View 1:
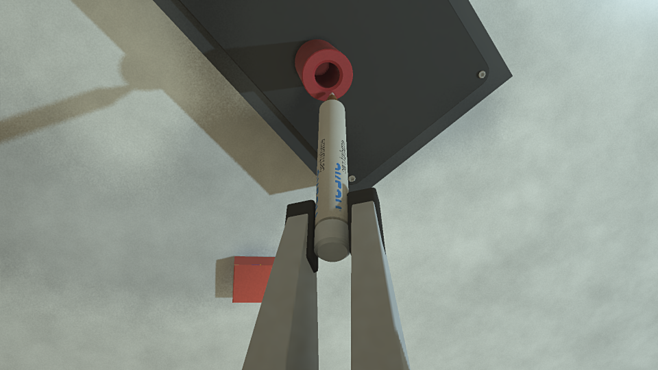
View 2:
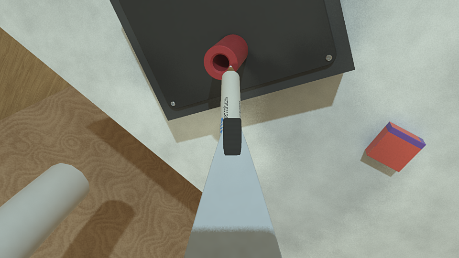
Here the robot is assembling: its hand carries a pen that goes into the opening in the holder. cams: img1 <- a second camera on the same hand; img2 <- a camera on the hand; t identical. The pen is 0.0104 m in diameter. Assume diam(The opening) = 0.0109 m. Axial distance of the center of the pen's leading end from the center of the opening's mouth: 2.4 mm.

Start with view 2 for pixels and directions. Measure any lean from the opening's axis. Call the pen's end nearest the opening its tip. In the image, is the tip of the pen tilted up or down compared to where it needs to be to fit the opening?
up

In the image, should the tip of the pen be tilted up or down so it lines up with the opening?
down

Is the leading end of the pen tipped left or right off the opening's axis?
left

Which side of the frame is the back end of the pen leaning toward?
Right

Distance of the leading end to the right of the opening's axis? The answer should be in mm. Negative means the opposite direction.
7.3

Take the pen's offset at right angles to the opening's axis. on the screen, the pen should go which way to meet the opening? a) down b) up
b

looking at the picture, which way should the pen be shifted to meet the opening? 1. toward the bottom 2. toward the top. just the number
2
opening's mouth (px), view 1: (327, 75)
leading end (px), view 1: (332, 93)
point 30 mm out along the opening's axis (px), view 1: (339, 91)
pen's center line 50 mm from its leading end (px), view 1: (332, 165)
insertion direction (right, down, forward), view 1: [-0.15, -0.41, 0.90]
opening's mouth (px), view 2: (220, 63)
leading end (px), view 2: (230, 66)
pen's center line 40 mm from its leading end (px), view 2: (230, 104)
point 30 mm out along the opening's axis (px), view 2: (205, 78)
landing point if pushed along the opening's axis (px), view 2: (231, 65)
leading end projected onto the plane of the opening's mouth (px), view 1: (331, 92)
